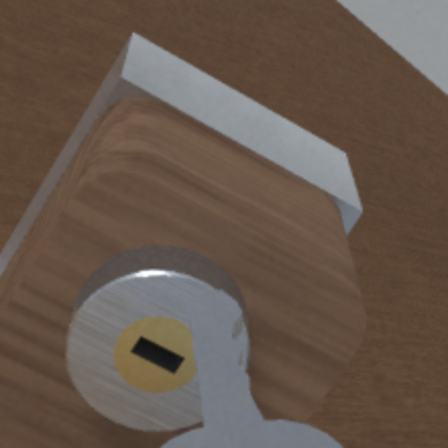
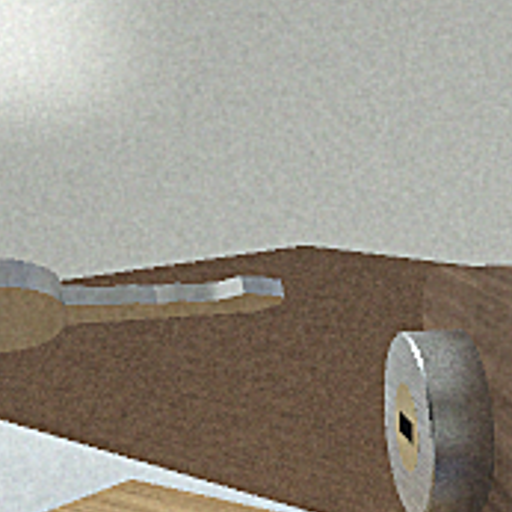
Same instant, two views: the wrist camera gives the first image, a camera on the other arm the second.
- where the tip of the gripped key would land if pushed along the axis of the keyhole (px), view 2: [399, 286]
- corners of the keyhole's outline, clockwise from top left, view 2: [399, 409], [413, 424], [413, 446], [399, 430]
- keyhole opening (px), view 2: [406, 427]
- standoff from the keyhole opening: 16.1 mm
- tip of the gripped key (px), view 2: [281, 291]
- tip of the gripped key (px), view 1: [213, 298]
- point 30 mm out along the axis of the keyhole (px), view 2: [185, 447]
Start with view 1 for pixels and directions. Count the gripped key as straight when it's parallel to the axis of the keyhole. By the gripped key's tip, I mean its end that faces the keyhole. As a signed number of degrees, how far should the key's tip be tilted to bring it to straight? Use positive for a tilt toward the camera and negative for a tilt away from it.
-2.6°
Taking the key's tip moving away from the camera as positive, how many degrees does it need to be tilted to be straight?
2.6°
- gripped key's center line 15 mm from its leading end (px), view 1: [225, 368]
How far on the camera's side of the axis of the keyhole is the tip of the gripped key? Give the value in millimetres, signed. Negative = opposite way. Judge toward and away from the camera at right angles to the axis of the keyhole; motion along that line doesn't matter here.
18.3
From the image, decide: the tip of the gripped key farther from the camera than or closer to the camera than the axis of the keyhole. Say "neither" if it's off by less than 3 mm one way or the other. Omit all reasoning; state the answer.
closer
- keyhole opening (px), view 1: [157, 354]
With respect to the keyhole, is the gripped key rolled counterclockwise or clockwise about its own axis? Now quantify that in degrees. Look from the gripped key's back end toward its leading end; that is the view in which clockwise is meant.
32.9 degrees counterclockwise
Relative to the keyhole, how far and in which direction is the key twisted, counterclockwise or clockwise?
It's twisted 32.9° counterclockwise.
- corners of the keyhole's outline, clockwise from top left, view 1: [140, 335], [185, 357], [174, 374], [129, 352]
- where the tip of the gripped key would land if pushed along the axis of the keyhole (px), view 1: [214, 242]
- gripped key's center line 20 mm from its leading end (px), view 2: [122, 301]
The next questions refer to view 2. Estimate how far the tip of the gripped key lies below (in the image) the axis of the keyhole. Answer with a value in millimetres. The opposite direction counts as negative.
-19.5
